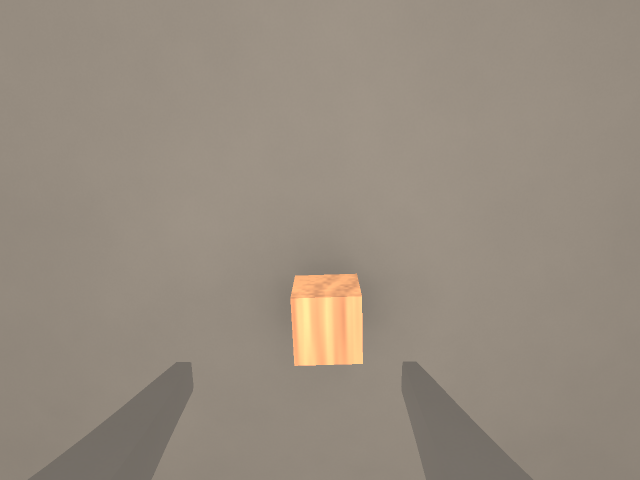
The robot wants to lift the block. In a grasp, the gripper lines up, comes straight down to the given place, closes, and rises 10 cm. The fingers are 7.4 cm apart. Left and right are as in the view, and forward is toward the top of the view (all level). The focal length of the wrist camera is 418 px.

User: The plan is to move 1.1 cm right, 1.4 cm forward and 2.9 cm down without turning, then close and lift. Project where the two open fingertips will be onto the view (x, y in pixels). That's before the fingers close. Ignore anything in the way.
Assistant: (237, 304) and (417, 304)

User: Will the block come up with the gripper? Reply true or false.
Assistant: true
